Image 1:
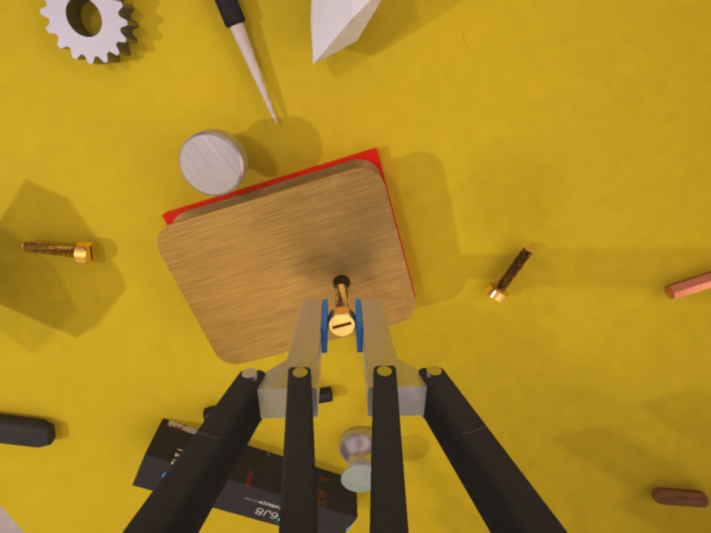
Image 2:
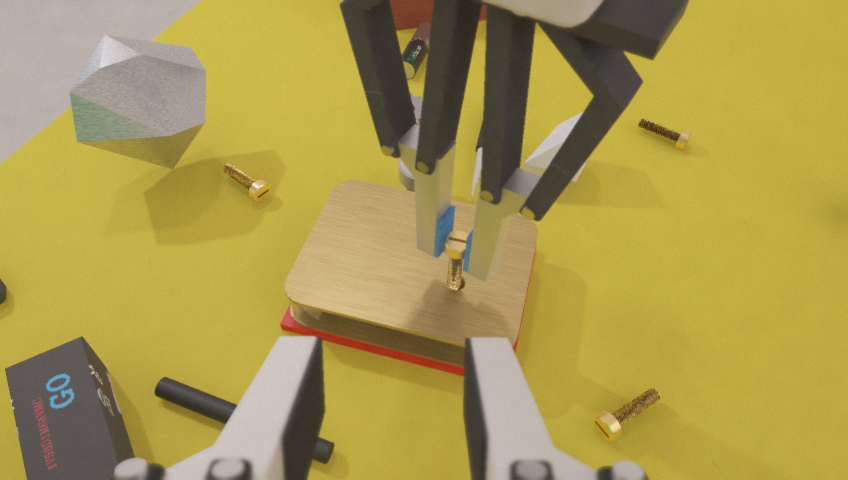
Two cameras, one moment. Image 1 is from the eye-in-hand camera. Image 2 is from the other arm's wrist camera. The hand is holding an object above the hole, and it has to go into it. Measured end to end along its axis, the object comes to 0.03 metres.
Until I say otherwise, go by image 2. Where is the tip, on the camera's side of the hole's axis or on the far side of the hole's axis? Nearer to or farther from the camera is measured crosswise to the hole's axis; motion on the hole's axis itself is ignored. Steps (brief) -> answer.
Image 2: tip at (453, 284), hole at (456, 282)
Image 1: tip at (341, 289), hole at (341, 282)
Let g be the gap along the axis, d the offset away from image 2's camera, and s the offset to the right in image 2
s ≈ -1.2 mm
In image 2 it looks -1.3 mm out along the axis: 0.6 g + 0.8 d = -1.3
In image 1 it looks 2.9 mm out along the axis: 0.46 g - 0.81 d - 0.37 s = 2.9
Solving: g = 1.1 mm, d = -2.4 mm
Answer: camera's side
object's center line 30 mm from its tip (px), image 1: (341, 325)
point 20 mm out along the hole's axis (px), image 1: (341, 304)
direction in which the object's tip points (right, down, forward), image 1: [-0.03, -0.44, 0.90]
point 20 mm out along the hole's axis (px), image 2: (459, 253)
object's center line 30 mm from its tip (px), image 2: (458, 240)
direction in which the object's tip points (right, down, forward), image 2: [-0.02, 0.64, 0.77]
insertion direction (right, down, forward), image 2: [-0.02, 0.64, 0.77]
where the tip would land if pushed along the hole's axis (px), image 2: (453, 286)
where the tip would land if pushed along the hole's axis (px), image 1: (341, 287)

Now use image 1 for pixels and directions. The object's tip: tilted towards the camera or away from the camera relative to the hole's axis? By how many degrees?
0°
